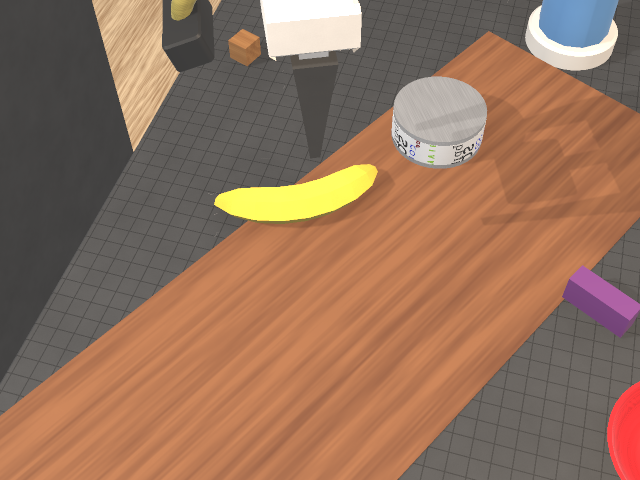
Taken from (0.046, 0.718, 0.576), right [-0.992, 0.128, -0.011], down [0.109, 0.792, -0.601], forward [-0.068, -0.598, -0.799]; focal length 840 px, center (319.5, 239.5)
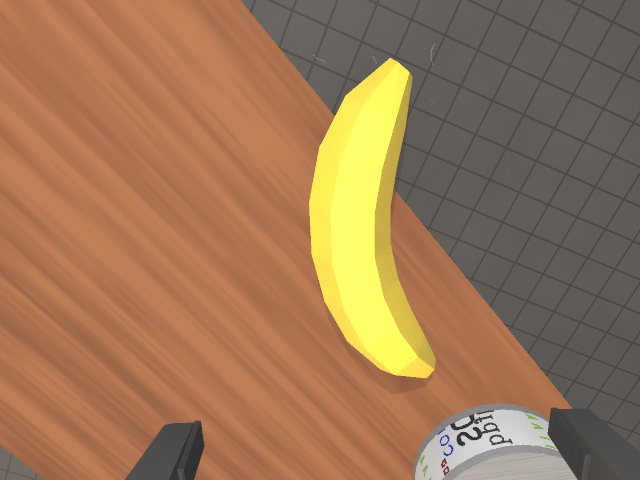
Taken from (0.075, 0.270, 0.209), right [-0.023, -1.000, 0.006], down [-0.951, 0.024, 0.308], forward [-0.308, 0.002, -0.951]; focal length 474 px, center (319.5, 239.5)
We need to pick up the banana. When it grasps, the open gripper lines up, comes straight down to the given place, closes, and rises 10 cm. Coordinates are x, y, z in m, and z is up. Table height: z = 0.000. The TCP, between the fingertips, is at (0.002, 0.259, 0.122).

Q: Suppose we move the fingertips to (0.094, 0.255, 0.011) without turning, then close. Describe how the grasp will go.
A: The fingers miss it, and close on air.

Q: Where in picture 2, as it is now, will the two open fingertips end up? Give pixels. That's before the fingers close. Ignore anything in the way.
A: (253, 37) and (453, 29)

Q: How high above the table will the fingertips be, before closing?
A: 0.011 m

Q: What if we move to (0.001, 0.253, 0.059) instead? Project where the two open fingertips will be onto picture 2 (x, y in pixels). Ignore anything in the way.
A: (259, 312) and (479, 304)
